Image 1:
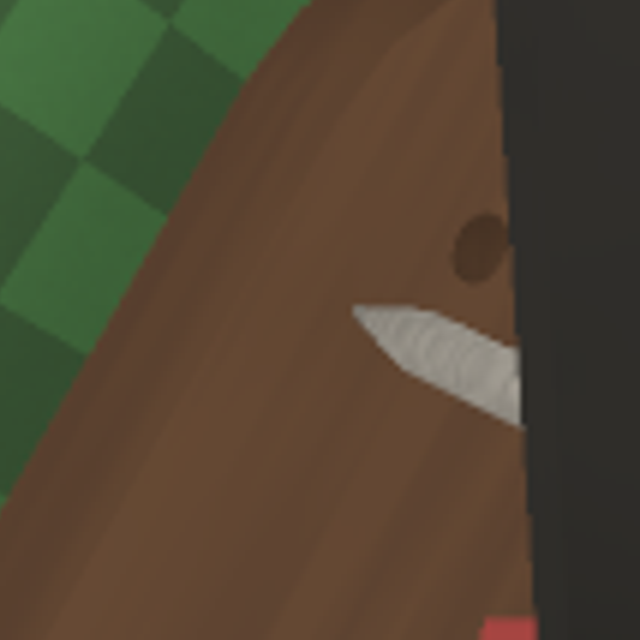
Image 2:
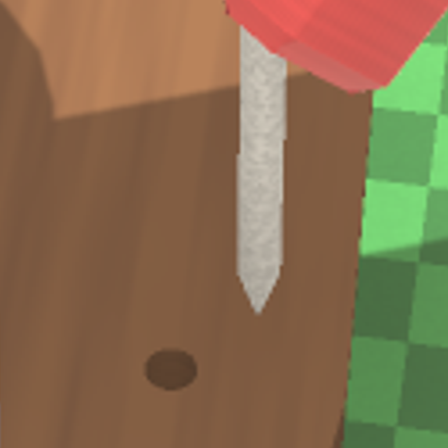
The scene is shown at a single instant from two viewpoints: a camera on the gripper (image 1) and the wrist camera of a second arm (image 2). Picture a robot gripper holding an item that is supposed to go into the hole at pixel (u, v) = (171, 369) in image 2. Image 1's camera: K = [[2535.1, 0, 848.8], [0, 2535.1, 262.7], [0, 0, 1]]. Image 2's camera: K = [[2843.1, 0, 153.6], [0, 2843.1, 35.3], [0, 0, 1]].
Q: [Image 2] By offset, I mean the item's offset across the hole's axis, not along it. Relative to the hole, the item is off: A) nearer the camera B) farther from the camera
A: B
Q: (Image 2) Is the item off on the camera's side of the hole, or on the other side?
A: the other side
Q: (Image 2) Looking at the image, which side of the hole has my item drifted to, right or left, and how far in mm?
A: Right, 6.3 mm
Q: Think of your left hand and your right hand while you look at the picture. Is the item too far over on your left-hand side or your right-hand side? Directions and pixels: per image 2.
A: It's too far over on the right-hand side.
